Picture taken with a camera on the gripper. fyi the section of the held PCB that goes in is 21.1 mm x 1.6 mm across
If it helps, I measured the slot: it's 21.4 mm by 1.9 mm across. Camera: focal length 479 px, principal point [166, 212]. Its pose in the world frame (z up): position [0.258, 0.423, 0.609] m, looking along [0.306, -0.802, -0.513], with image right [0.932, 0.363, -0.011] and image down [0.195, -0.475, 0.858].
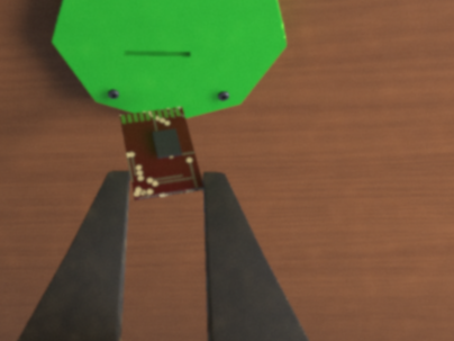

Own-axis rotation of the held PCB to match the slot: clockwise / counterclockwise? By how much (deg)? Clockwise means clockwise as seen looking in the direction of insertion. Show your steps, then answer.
Across its tip, its midline runs from [119, 116] to [182, 107]
Matched to the slot, that would run from [119, 116] to [182, 107]
So it's rolled about 0°
Answer: 0°
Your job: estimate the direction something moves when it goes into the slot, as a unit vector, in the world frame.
[0.00, 0.00, -1.00]
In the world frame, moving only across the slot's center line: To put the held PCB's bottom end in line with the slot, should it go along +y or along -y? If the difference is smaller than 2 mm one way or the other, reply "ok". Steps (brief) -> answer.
Move right ≈ 1.3 mm, along [0.95, 0.32, 0.00]
Move farther from the camera ≈ -13.7 mm, along [0.32, -0.95, 0.00]
y: 1.3 × 0.32 + -13.7 × -0.95 = 13.4 mm
Answer: +y
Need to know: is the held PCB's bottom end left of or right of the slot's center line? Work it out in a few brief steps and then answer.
Tip at [151, 111], slot at [157, 53]
Gap along the axis ≈ 12.2 mm
Pushed straight in, it lands at [152, 85]
Its miss has a component of 3.8 px left
Scale that way ≈ 3.01 px/mm
Offset = 3.8 / 3.01 = 1.3 mm
Answer: left
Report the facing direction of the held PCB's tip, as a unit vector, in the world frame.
[-0.18, -0.06, -0.98]
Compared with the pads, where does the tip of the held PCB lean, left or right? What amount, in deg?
left, 11°
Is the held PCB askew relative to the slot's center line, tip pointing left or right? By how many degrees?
left, 11°
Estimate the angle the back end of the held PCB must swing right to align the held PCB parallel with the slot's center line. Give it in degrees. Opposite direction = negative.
-11
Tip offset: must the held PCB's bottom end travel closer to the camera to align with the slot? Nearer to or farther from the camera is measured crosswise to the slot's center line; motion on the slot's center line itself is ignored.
yes
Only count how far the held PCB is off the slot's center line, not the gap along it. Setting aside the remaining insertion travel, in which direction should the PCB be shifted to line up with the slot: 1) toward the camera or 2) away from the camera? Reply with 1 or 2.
1
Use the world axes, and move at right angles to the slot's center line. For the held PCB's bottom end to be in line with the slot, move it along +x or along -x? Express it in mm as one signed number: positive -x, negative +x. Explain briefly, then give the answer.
Move right ≈ 1.3 mm, along [0.95, 0.32, 0.00]
Move farther from the camera ≈ -13.7 mm, along [0.32, -0.95, 0.00]
x: 1.3 × 0.95 + -13.7 × 0.32 = -3.1 mm
Answer: 3.1
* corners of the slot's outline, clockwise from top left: [123, 50], [190, 51], [190, 56], [123, 55]
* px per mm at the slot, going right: 3.1
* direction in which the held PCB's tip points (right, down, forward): [-0.18, -0.85, 0.50]
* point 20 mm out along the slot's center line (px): [155, 99]
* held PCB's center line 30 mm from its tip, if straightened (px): [148, 187]
